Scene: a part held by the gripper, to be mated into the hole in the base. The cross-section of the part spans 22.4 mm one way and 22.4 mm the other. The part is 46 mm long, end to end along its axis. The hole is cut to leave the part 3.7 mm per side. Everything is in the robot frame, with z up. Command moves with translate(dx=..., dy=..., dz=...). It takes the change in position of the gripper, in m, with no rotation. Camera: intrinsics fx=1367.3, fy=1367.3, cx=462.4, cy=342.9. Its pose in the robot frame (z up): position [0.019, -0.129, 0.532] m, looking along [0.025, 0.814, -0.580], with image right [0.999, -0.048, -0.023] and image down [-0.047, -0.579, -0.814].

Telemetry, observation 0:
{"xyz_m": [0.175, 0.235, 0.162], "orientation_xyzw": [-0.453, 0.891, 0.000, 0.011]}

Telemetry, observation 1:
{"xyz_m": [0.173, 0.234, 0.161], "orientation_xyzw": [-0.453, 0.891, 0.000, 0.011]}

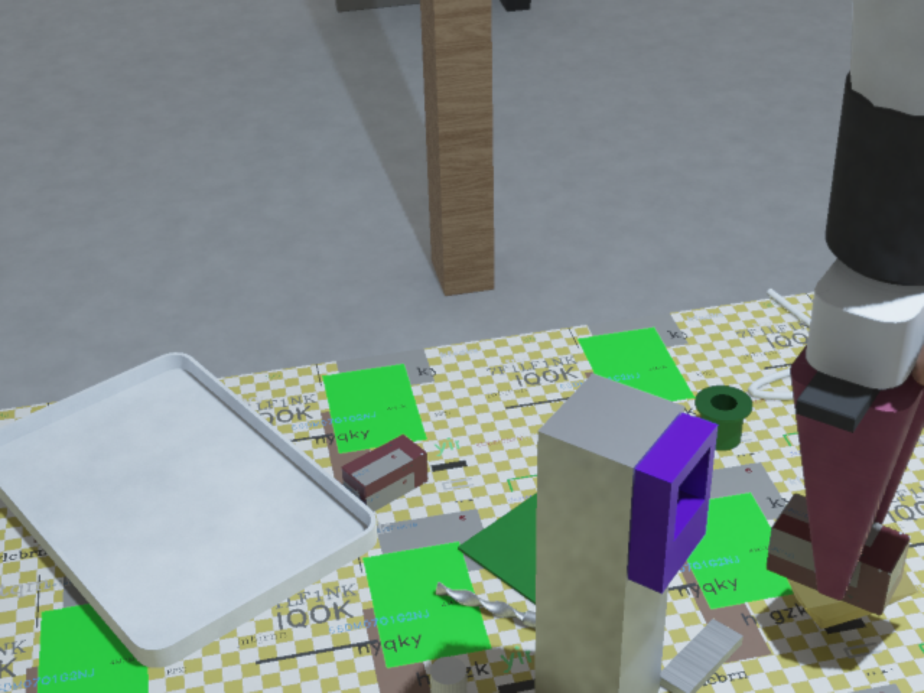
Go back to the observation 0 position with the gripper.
translate(dx=0.002, dy=0.001, dz=0.001)
